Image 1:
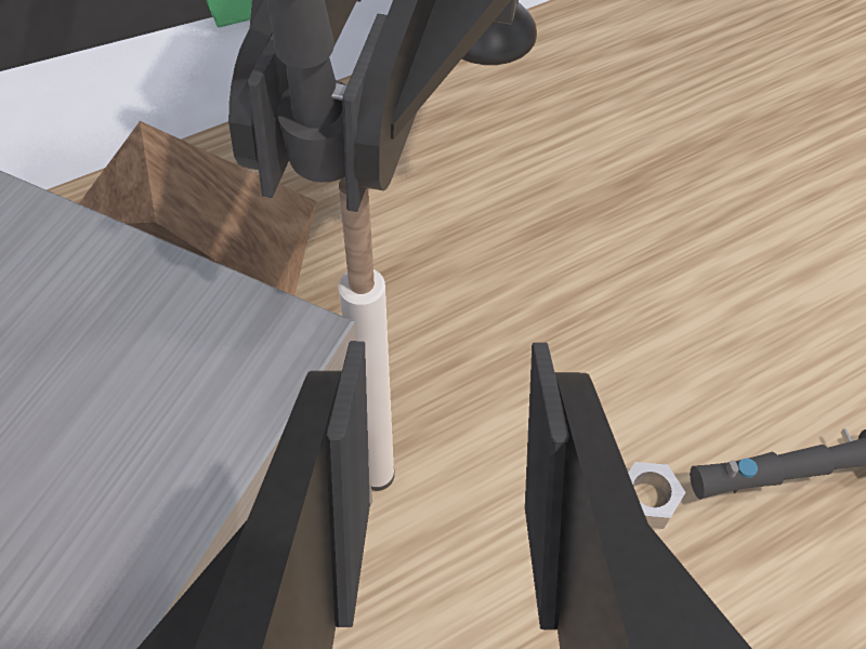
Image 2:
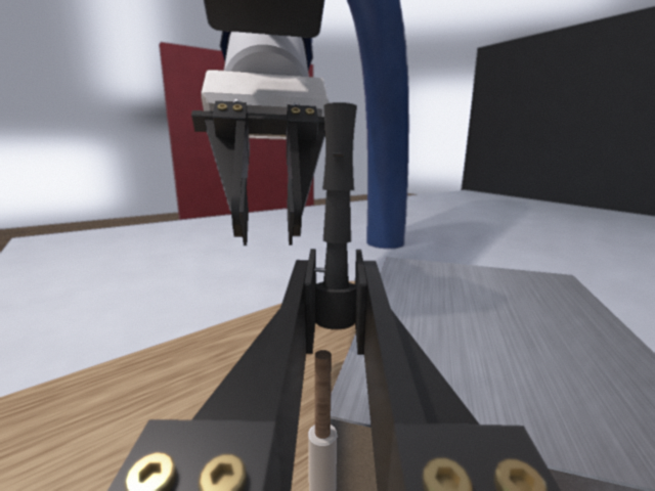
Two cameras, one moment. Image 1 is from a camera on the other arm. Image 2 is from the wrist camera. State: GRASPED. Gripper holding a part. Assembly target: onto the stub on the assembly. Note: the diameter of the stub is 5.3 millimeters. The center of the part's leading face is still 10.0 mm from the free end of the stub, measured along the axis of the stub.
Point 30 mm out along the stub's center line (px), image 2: (323, 264)
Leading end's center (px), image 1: (325, 152)

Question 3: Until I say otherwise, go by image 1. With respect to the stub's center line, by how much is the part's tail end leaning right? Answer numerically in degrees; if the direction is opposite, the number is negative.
-3

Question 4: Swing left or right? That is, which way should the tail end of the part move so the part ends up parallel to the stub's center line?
Right
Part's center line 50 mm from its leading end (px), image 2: (339, 157)
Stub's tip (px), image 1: (353, 184)
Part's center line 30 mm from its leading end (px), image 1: (300, 22)
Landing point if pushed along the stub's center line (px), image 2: (334, 350)
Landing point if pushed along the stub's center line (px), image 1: (330, 192)

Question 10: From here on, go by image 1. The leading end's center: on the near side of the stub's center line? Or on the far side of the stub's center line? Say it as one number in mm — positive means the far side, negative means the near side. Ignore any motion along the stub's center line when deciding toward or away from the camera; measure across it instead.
-1.3
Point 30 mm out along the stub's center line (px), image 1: (342, 51)
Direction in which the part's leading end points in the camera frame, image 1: [0.02, 0.45, 0.90]
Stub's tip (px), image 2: (323, 354)

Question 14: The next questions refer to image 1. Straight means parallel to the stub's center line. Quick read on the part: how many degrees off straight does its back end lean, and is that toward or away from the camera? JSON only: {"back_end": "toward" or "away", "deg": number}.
{"back_end": "toward", "deg": 7}

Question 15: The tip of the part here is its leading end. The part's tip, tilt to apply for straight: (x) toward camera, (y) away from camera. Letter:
x
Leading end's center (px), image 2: (335, 322)
